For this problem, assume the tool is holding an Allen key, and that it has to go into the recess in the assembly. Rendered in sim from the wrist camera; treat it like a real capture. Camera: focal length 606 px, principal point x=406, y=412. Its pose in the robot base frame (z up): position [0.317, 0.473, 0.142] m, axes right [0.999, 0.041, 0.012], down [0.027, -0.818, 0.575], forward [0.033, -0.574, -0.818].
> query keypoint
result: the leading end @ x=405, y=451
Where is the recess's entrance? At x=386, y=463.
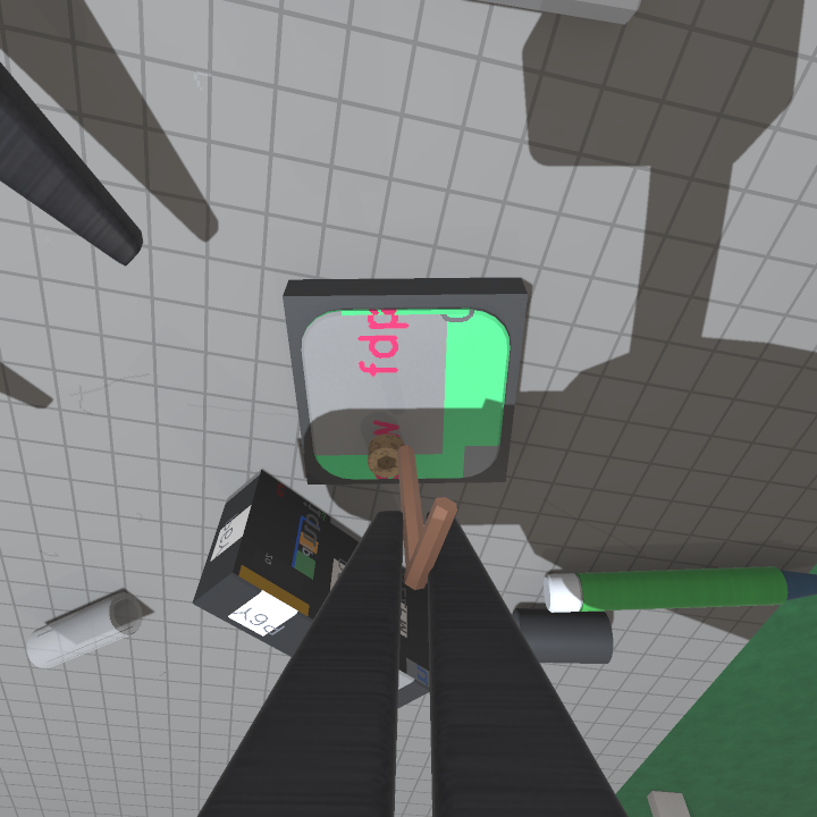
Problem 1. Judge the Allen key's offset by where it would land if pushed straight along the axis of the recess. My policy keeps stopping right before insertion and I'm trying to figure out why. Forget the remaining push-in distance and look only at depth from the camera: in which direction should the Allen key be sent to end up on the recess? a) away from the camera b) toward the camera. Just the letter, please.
a
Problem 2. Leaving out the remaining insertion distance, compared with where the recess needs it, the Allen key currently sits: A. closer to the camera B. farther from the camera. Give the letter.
A
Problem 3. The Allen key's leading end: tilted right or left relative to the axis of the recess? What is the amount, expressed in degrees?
2° left
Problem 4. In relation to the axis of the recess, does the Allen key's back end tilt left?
no
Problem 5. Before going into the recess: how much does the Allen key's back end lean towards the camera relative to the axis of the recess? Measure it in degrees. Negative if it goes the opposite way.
9
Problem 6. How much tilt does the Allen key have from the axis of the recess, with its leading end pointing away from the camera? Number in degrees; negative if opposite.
9
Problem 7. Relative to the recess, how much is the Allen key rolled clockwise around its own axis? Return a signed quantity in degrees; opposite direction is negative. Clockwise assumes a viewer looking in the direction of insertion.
19
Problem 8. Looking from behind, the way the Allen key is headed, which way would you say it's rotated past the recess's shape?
Clockwise.
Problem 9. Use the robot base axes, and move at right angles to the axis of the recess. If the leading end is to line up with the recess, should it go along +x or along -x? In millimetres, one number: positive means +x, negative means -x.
-4.8
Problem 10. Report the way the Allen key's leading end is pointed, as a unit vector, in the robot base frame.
[-0.03, -0.16, -0.99]
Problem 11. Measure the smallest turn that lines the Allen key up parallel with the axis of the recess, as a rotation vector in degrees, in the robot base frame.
[9, -2, 0]
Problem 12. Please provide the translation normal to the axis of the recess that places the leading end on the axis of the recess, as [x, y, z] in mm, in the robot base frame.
[-4.8, -4.7, 0.0]
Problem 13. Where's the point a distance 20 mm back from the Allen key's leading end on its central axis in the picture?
x=409, y=494
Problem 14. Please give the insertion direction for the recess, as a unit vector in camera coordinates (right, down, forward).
[-0.01, -0.58, 0.82]
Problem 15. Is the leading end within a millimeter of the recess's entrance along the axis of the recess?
yes
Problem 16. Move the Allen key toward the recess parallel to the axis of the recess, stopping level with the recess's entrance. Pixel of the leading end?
x=405, y=450
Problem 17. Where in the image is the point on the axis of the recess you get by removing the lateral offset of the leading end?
x=386, y=465
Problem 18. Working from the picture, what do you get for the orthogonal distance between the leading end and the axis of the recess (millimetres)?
6.7
